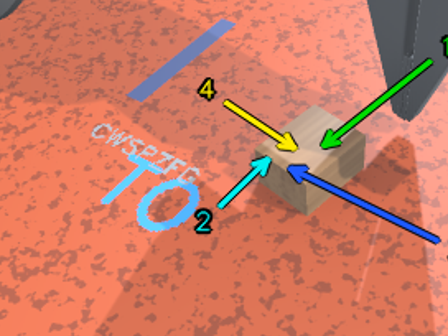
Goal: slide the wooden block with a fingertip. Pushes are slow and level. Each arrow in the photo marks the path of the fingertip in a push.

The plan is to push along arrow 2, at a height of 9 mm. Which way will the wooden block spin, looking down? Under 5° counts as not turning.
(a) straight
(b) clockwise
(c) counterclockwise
b
